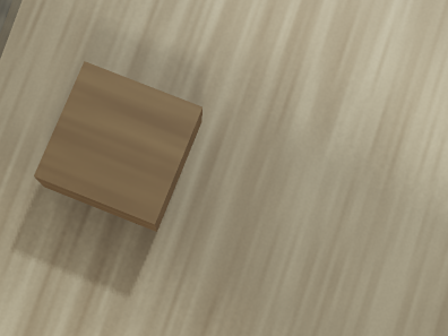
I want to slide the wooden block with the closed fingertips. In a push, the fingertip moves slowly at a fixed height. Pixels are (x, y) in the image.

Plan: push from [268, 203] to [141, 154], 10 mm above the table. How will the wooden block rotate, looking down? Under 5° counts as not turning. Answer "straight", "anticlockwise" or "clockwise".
straight
